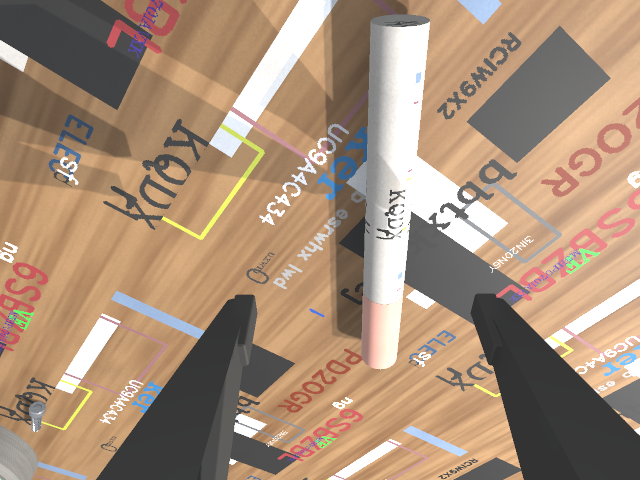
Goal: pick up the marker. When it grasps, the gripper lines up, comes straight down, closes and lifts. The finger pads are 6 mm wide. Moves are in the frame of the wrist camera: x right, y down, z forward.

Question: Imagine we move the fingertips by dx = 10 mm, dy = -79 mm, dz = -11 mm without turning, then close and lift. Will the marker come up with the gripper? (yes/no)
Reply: yes

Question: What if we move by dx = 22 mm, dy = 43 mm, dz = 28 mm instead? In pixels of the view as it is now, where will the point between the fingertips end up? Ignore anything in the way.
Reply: (415, 408)

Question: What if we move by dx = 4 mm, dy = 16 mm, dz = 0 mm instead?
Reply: (378, 354)

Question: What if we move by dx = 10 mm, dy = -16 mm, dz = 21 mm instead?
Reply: (387, 248)

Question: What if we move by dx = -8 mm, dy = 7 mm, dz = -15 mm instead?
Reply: (338, 337)

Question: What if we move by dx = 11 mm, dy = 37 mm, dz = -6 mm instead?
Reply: (402, 433)

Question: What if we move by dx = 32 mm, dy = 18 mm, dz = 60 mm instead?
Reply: (423, 325)

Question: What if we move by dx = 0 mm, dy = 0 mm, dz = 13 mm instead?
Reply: (359, 298)
